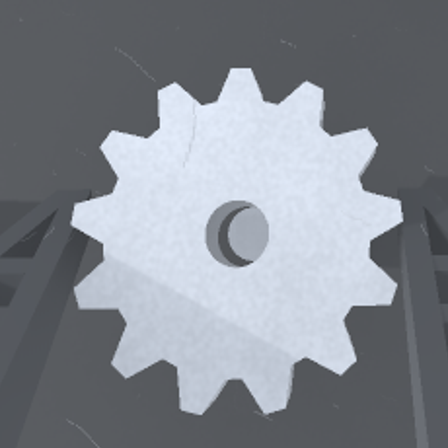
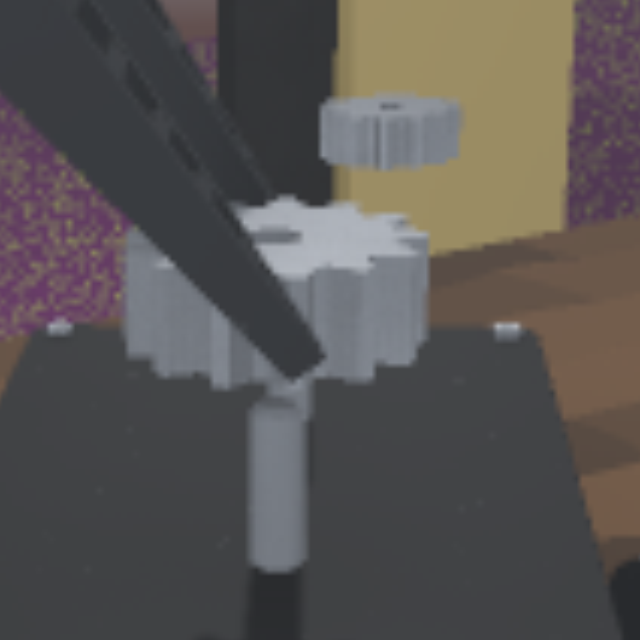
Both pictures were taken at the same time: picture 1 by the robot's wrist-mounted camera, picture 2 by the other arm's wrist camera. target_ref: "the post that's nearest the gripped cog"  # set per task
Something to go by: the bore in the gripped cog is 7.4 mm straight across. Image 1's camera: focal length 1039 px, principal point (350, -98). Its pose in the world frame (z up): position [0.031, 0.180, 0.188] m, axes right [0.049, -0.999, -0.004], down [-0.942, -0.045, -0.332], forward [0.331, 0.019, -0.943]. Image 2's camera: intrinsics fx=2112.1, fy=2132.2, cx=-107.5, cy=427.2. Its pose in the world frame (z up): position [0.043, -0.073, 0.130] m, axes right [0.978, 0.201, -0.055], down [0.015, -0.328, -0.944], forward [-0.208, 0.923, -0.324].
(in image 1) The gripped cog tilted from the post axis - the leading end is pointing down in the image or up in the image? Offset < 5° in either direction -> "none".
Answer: none
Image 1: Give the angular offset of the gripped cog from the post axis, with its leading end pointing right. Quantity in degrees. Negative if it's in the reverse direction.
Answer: -1.0
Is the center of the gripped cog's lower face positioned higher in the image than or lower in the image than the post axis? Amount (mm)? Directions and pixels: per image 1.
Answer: 0.6 mm lower
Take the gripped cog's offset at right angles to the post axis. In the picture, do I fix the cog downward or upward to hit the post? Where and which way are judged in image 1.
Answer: Fix it upward in the picture.
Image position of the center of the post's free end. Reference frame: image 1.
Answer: (253, 233)
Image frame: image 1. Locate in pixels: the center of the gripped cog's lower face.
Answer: (246, 236)
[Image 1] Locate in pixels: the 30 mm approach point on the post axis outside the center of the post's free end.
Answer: (227, 224)
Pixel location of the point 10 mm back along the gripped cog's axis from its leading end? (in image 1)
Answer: (240, 234)
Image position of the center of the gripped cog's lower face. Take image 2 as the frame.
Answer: (273, 341)
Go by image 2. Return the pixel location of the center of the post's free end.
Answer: (277, 402)
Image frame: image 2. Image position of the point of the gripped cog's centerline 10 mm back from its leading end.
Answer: (273, 266)
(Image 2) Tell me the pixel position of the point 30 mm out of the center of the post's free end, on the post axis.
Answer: (278, 176)
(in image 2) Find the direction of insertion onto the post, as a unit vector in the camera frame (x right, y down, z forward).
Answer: [0.05, 0.94, 0.32]
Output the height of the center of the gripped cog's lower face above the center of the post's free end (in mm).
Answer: 8.3
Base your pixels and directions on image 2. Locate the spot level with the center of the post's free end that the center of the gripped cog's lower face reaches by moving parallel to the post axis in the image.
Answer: (272, 402)
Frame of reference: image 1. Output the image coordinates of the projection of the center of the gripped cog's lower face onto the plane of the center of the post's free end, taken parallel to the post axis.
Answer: (252, 238)
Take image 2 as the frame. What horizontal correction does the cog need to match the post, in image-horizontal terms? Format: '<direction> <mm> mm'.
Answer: right 0.6 mm
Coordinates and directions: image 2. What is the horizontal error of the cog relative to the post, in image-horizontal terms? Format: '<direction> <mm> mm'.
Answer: left 0.6 mm
